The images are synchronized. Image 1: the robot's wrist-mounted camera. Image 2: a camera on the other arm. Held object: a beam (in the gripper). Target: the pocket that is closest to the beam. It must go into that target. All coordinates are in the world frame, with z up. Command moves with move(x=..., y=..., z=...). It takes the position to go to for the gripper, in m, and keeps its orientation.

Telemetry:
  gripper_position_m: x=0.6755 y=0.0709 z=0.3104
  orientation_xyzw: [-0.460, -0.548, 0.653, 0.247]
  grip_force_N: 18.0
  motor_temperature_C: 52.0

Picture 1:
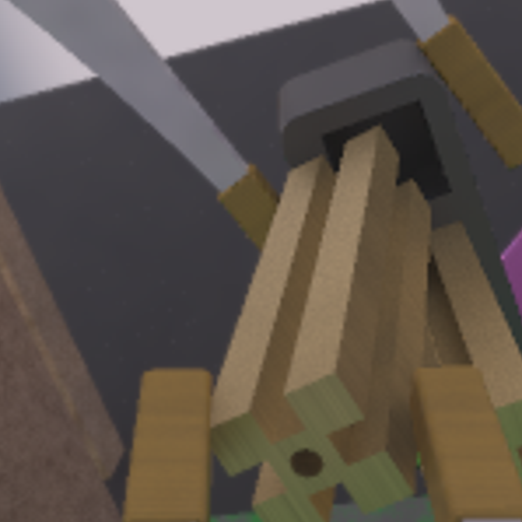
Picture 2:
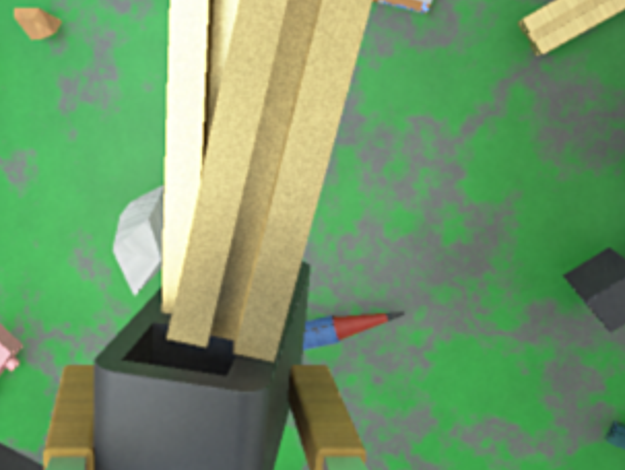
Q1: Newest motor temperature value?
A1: 52.0 C
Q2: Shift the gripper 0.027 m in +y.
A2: move(x=0.6755, y=0.0979, z=0.3104)
